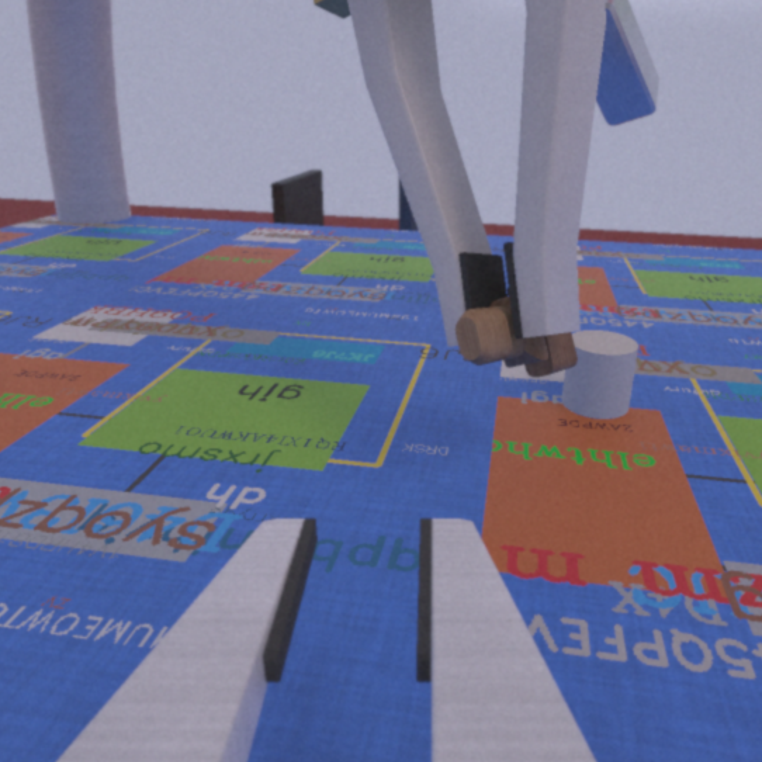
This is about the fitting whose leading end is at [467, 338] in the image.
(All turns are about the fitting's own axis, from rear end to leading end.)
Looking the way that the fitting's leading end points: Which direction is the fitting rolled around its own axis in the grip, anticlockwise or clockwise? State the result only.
clockwise
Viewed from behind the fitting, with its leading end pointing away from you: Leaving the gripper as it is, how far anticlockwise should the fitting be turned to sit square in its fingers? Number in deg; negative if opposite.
6.4
